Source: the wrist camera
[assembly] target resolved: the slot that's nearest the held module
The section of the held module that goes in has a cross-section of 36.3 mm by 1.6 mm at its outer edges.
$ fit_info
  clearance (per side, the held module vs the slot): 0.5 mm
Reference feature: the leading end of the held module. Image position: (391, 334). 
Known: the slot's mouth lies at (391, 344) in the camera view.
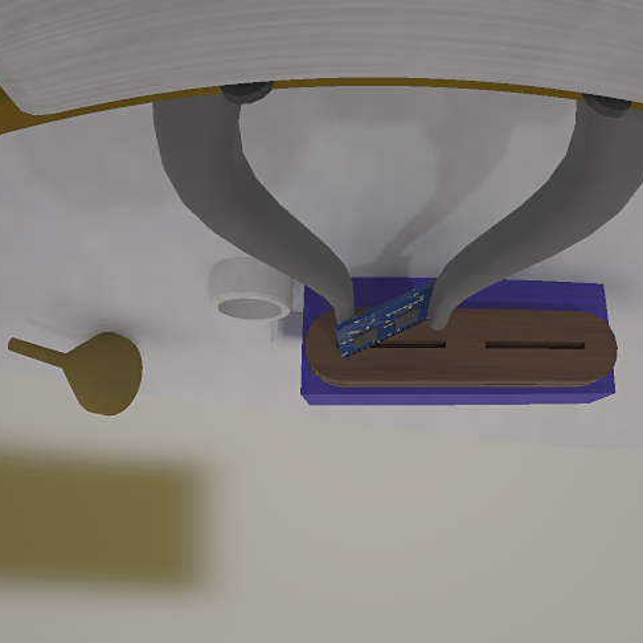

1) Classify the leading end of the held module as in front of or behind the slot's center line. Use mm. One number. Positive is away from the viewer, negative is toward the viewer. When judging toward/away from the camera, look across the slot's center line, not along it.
2.2

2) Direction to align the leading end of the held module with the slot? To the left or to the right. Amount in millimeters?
0.3 mm right

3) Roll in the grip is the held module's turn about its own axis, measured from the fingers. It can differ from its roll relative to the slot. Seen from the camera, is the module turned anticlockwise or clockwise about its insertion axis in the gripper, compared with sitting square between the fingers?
Anticlockwise

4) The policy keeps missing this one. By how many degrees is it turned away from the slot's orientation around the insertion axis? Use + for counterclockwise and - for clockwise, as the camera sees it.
26°

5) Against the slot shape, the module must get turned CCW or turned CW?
CW
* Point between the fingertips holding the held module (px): (391, 315)
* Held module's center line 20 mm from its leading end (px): (394, 315)
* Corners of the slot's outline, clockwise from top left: (336, 340), (445, 340), (446, 348), (336, 347)
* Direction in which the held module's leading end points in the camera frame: [0.00, 0.20, 0.98]
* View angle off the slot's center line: 15°
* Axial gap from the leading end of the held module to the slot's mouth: 4.2 mm
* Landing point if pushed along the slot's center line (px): (391, 337)
